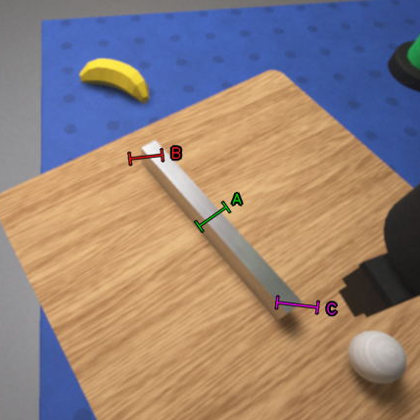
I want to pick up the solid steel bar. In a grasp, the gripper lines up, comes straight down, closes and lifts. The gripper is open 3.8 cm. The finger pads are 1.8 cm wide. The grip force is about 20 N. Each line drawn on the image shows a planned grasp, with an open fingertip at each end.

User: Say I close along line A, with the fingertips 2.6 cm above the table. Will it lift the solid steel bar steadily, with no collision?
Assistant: Yes
